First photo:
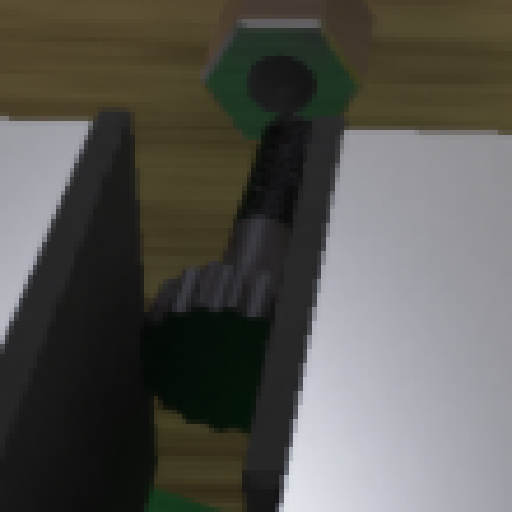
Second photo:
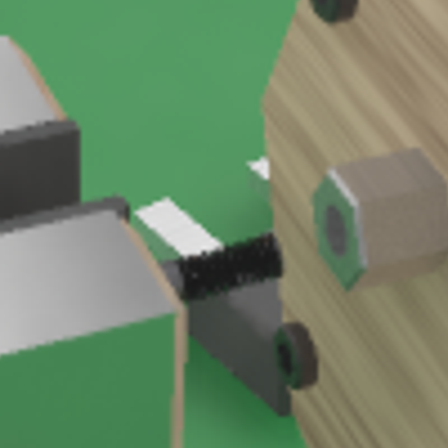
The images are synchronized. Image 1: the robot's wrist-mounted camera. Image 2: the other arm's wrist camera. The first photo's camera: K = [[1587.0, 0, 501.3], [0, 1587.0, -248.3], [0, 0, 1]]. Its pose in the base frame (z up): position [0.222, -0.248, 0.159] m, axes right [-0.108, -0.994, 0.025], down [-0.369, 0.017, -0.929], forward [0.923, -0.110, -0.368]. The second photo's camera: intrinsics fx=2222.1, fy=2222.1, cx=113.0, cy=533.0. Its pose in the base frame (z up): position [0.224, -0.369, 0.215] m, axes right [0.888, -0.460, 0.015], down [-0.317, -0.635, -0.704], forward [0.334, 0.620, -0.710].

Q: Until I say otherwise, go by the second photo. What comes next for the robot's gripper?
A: Tilt the grasped screw's rear end 2.1° toward the top of the picture and 8.1° toward the viewer, pivoting on its leading end. Move the grasped screw 0.9 mm toward the top of the picture and 1.4 mm away from the viewer. Then slide it straight in.
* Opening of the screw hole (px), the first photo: (281, 84)
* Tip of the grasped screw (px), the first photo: (294, 136)
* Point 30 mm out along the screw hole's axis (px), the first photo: (197, 437)
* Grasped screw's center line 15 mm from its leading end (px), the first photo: (237, 329)
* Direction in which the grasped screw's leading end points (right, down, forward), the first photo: [0.09, -0.47, 0.88]
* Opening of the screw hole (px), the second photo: (335, 231)
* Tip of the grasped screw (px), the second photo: (277, 254)
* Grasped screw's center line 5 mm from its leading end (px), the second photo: (220, 270)
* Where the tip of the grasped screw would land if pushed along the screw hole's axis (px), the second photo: (344, 239)
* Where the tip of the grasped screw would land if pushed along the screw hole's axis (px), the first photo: (306, 81)
